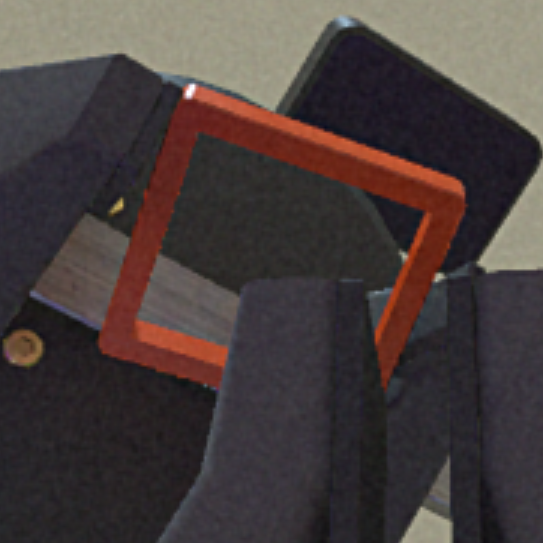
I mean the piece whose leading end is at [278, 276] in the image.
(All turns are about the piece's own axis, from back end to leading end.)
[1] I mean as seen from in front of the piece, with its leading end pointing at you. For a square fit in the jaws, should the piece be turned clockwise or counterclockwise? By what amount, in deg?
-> clockwise, 13 degrees
